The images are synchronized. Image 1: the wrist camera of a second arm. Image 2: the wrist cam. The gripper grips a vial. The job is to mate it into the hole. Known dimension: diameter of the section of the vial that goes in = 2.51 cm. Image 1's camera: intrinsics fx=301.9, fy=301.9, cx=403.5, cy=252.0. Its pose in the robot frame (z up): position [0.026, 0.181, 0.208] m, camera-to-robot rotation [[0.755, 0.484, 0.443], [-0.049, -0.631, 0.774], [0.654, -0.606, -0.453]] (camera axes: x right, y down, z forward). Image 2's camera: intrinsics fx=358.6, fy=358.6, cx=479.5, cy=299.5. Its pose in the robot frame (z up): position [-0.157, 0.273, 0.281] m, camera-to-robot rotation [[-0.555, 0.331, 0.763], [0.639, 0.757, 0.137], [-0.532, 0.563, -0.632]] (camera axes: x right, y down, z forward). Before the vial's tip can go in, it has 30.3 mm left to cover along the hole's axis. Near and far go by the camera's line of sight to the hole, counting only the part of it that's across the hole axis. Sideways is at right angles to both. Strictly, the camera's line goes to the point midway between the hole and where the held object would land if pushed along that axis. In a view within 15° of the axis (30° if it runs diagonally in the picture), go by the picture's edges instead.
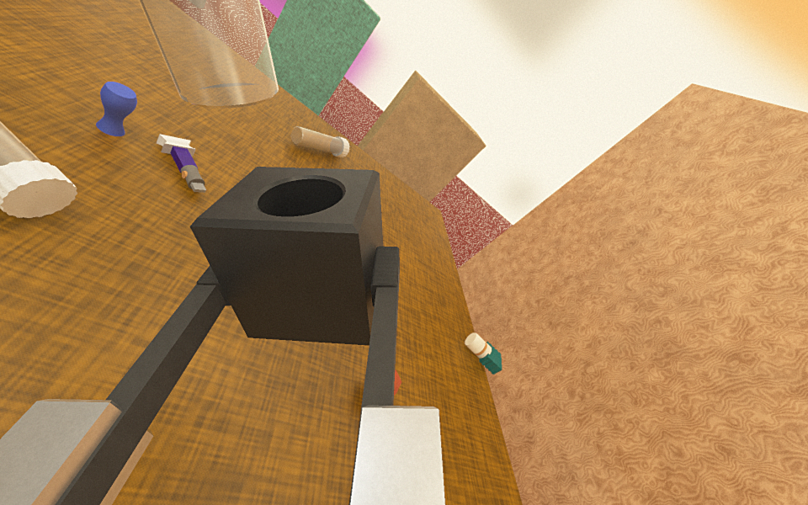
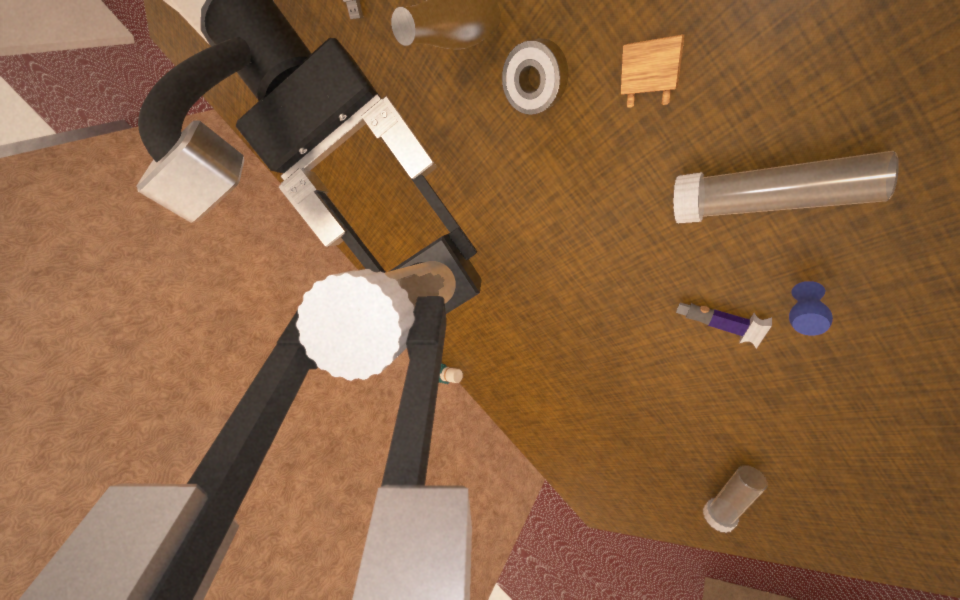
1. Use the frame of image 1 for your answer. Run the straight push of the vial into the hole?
No. Tilt the vial's rear end 6° away from the camera, pivoting on its tip. Move the vial 11.6 mm right and 6.4 mm toward the camera. Then guide it straight in.
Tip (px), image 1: (232, 94)
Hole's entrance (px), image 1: (300, 193)
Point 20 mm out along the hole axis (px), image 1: (286, 133)
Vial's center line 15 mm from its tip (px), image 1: (211, 28)
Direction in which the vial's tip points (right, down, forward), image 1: [-0.05, 0.72, 0.69]
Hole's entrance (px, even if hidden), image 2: (423, 285)
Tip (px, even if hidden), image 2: (433, 283)
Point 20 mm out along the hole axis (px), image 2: (417, 292)
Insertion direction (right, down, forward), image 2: [0.02, -0.22, 0.97]
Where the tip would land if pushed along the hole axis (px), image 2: (440, 275)
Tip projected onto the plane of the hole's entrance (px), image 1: (263, 192)
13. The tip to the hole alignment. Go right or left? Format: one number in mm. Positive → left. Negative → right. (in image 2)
11.2
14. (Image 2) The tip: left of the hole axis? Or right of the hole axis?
Right
